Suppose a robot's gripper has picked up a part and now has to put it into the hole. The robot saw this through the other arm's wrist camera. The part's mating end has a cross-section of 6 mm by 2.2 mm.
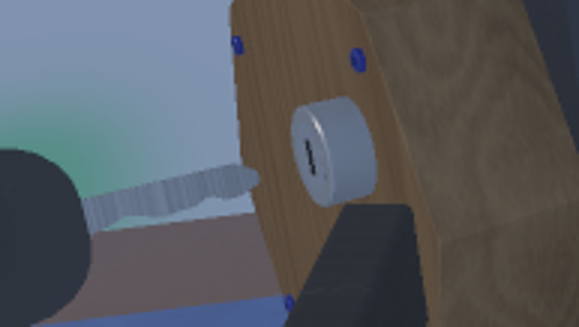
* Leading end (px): (257, 176)
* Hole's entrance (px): (310, 157)
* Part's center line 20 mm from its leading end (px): (128, 207)
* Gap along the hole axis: 8.3 mm
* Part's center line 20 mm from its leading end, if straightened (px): (130, 208)
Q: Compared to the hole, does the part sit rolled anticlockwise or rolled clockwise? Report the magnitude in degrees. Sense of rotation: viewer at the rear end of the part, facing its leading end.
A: Can't tell exactly from this view: probably between 24° clockwise and 16° anticlockwise. A closer look or another angle would help.
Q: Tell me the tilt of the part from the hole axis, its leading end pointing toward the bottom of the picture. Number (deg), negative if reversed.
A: 1
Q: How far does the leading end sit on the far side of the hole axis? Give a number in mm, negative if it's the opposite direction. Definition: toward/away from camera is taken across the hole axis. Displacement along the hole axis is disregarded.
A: 3.4
